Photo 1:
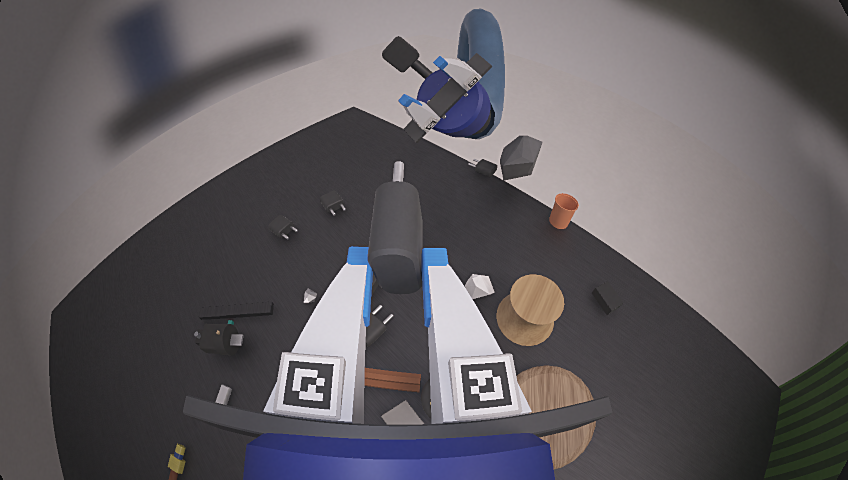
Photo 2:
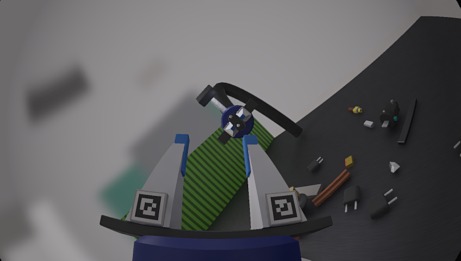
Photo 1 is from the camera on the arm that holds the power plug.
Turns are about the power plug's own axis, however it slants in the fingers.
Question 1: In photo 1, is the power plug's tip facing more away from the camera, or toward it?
away
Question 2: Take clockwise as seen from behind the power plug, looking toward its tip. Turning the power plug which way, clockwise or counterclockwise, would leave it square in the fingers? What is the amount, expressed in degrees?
9 degrees clockwise
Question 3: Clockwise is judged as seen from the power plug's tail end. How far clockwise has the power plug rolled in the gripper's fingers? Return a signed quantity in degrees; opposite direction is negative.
-9
